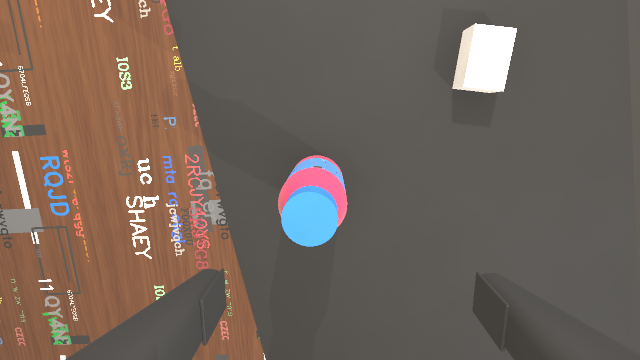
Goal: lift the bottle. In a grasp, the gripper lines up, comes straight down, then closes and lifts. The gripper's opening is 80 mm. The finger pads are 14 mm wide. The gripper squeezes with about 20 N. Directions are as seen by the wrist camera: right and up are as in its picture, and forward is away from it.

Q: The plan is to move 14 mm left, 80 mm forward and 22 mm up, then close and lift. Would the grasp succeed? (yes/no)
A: yes

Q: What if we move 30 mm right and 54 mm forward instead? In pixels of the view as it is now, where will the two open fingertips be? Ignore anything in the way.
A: [318, 252] and [485, 254]

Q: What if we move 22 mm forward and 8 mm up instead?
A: [241, 250] and [447, 252]

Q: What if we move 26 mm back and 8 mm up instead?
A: [196, 287] and [522, 292]
